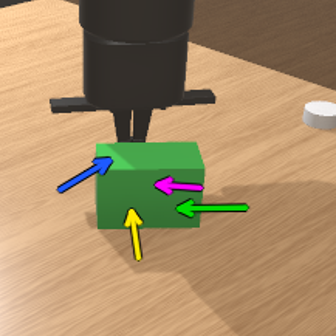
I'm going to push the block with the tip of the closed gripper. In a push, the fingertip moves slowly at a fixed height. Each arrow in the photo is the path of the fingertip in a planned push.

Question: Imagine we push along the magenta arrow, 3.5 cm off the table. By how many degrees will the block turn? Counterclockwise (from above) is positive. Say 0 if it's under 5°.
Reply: 0
